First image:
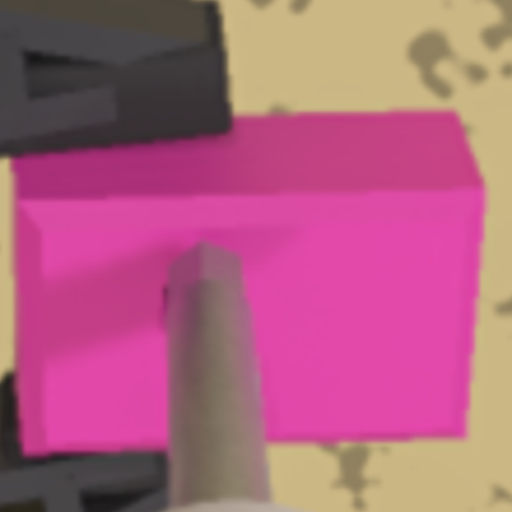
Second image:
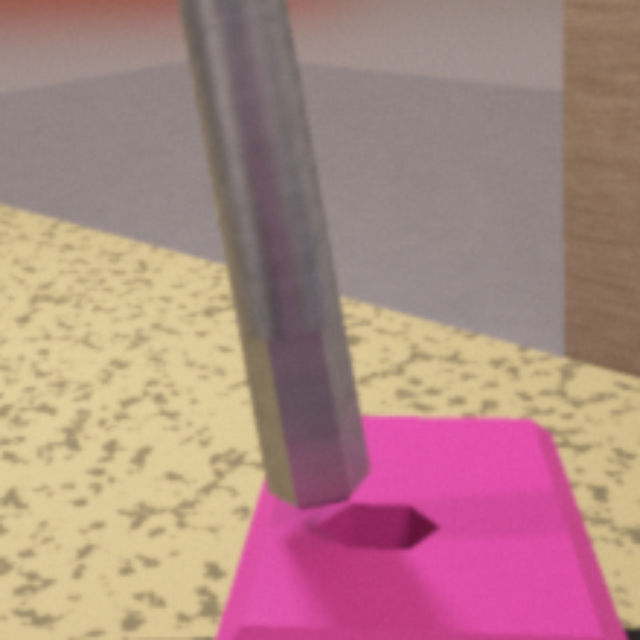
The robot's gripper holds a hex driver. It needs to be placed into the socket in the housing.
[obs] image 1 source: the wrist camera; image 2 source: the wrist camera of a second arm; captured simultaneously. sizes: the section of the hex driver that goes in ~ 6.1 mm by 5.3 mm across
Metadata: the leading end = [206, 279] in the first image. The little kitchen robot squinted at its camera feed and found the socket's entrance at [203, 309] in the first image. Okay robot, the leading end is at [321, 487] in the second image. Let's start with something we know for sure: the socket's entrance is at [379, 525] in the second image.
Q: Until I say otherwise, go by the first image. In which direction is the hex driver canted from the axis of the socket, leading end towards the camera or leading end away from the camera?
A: away
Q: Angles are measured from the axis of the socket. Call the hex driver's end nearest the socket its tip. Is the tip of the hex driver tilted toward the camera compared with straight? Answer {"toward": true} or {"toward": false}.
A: {"toward": false}
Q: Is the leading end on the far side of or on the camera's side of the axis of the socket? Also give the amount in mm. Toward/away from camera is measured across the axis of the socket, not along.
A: camera's side, 3.3 mm
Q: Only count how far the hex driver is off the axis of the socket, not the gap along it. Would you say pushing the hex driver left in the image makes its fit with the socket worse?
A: No
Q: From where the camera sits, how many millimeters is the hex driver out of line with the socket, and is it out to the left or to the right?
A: 0.7 mm, to the right
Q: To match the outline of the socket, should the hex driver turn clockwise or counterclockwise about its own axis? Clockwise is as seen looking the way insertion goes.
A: clockwise
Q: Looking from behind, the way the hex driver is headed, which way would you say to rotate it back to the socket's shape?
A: Clockwise.
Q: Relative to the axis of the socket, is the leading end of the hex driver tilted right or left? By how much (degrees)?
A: right, 2°
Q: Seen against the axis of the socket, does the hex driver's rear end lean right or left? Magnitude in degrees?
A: left, 2°
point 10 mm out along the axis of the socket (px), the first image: [216, 373]
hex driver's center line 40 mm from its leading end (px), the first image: [219, 474]
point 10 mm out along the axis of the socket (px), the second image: [376, 350]
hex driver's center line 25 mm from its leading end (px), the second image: [243, 63]
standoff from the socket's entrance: 2.1 mm
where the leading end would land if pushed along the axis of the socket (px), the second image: [321, 524]
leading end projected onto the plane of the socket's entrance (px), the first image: [204, 266]
